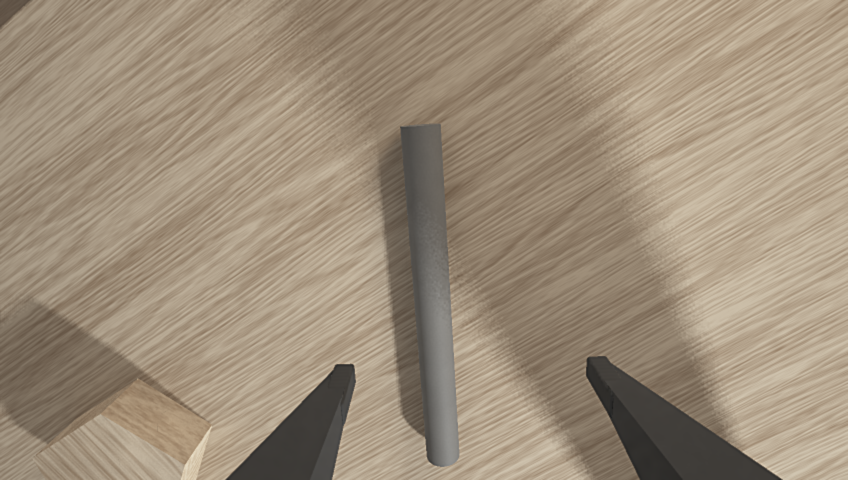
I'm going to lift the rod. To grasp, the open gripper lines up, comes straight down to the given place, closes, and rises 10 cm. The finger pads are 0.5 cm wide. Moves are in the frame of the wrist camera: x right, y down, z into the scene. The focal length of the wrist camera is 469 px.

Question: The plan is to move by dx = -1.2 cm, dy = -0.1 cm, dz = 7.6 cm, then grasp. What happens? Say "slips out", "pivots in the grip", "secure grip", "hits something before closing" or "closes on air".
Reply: closes on air

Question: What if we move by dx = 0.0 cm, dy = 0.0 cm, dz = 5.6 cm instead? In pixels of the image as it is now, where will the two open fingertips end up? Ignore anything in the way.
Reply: (374, 337) and (541, 332)

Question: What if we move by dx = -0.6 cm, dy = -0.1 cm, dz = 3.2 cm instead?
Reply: (352, 345) and (541, 340)
